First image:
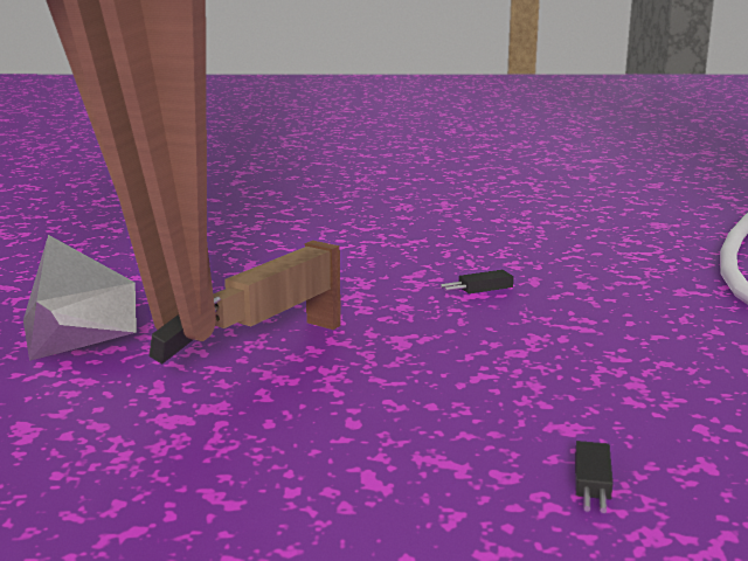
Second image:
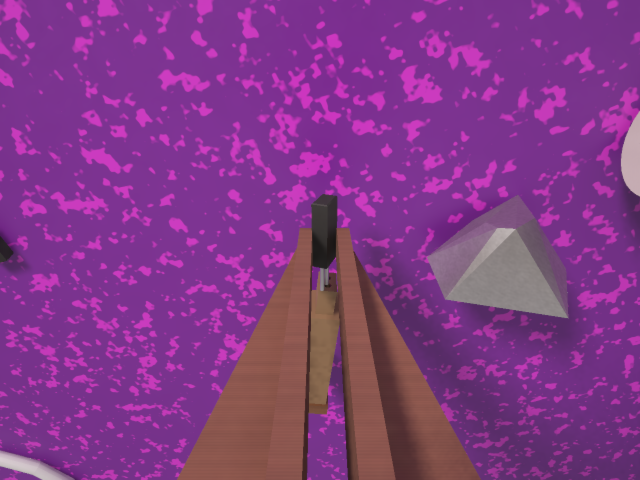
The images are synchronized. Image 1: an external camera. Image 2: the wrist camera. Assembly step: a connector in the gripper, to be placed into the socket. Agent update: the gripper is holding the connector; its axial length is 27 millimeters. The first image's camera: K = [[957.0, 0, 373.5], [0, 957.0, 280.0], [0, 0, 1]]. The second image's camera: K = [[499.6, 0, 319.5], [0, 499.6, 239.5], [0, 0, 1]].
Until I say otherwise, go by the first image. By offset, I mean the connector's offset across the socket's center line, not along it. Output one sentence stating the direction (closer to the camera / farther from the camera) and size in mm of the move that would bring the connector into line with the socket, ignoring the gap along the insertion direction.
Move it 2 mm farther from the camera.
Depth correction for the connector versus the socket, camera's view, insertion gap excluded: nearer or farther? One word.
farther
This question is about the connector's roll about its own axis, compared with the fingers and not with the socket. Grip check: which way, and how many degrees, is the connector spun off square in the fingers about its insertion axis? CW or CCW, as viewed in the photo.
CW 21°
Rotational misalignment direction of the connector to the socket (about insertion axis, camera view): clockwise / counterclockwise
clockwise
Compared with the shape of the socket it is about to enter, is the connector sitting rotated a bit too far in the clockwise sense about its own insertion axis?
Yes
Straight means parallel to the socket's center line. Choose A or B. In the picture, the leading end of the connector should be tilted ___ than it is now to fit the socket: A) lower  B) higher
A
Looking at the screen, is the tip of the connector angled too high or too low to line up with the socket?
Too high
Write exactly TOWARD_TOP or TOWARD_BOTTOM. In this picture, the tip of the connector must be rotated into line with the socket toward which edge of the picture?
TOWARD_BOTTOM
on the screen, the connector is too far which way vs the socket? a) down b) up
b
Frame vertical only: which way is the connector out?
Toward the top
